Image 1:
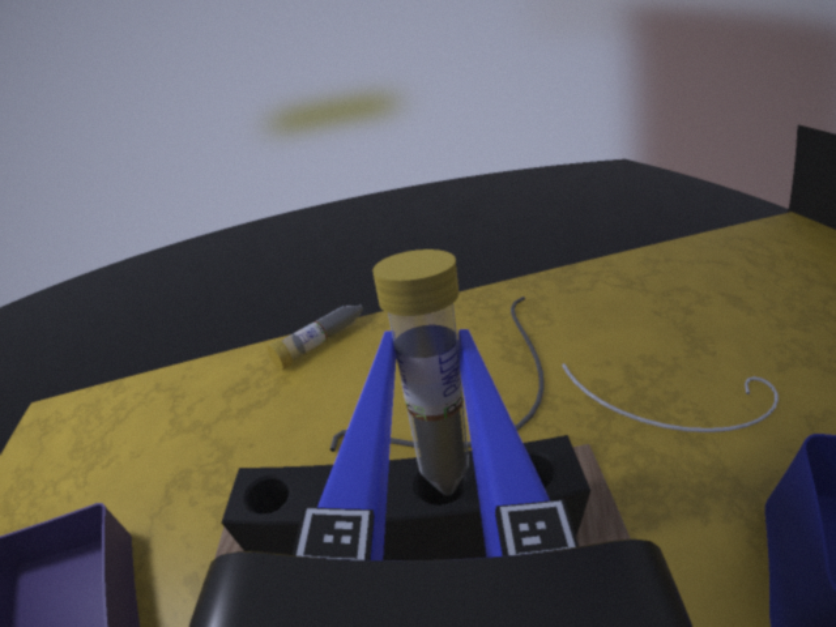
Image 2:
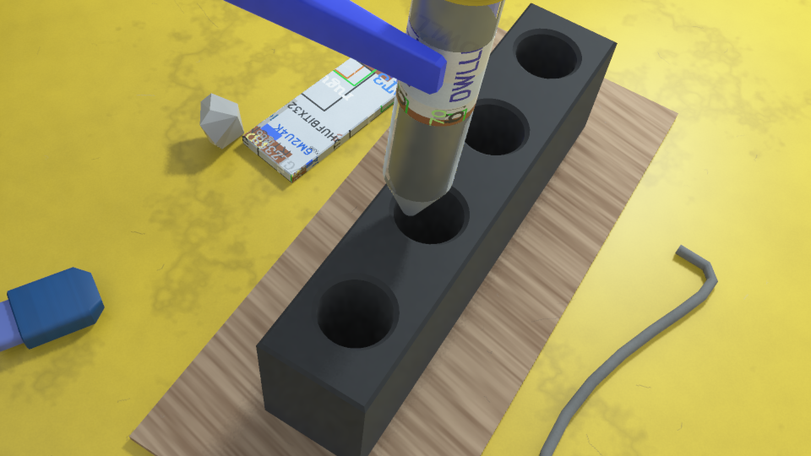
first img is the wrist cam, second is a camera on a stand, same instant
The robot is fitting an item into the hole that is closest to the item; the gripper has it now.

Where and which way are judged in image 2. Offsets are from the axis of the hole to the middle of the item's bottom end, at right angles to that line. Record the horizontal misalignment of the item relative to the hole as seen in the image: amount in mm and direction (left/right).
7.8 mm left
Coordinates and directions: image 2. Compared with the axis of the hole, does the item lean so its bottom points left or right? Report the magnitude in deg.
Left, 2°
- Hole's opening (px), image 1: (440, 483)
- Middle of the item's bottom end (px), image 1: (448, 490)
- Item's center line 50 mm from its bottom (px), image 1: (438, 429)
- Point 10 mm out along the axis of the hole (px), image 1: (438, 473)
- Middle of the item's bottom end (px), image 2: (410, 208)
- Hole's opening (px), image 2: (429, 211)
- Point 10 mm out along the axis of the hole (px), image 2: (432, 196)
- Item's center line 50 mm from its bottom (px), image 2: (428, 128)
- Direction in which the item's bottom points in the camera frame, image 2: [-0.12, 0.54, 0.83]
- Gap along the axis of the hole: 1.0 mm
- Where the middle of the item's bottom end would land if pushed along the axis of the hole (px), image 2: (409, 210)
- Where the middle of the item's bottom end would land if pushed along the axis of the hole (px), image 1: (448, 491)
